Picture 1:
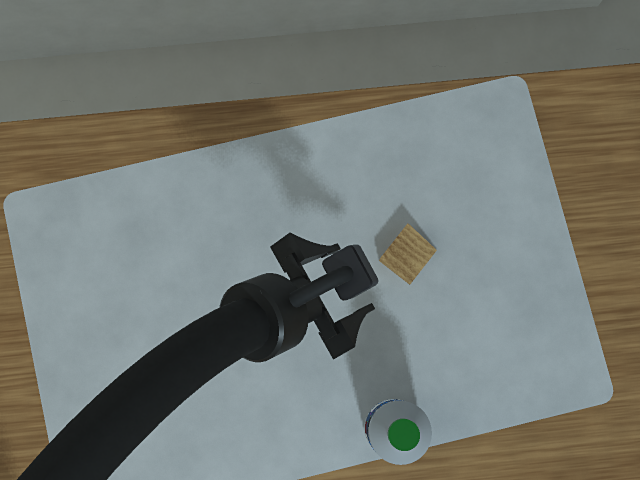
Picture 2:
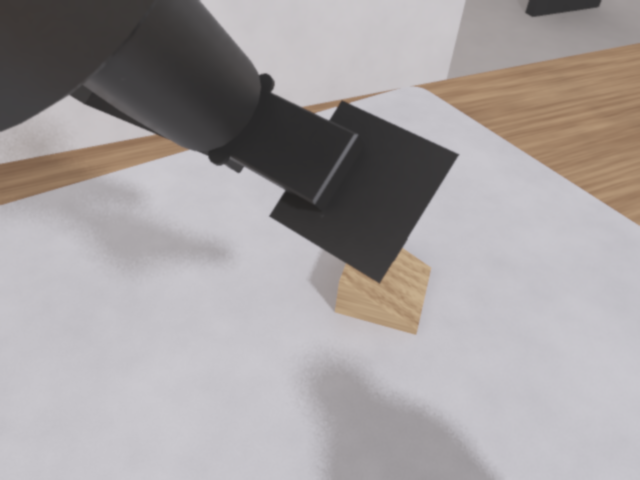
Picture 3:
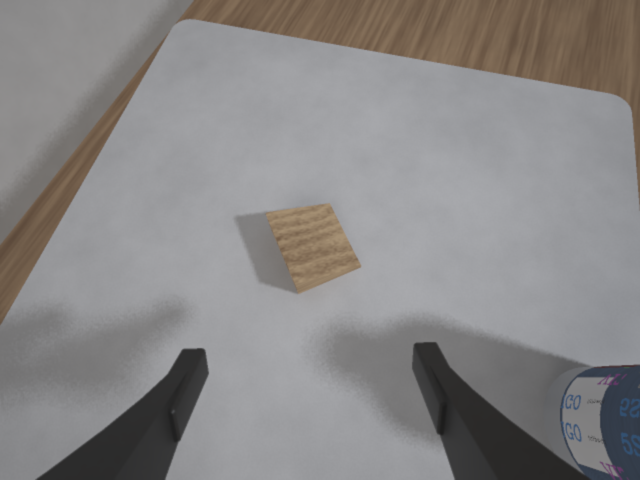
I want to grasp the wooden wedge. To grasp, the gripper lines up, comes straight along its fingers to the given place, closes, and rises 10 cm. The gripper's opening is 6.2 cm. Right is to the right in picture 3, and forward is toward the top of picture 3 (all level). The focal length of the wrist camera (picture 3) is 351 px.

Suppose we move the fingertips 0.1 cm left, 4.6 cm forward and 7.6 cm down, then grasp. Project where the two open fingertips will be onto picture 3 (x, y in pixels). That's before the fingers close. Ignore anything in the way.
(258, 278) and (370, 275)

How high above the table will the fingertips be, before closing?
3.1 cm

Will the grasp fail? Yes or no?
Yes

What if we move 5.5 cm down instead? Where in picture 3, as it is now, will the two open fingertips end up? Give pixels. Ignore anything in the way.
(245, 366) and (383, 362)

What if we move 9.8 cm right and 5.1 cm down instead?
(468, 366) and (610, 362)

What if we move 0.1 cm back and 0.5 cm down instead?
(212, 363) and (408, 358)

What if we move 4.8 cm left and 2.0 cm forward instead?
(66, 297) and (256, 291)

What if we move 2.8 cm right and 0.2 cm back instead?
(298, 367) and (504, 361)

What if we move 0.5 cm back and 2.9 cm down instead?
(229, 379) and (395, 375)

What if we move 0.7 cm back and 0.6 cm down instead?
(211, 386) and (409, 381)

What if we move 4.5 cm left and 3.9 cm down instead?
(127, 365) and (278, 361)
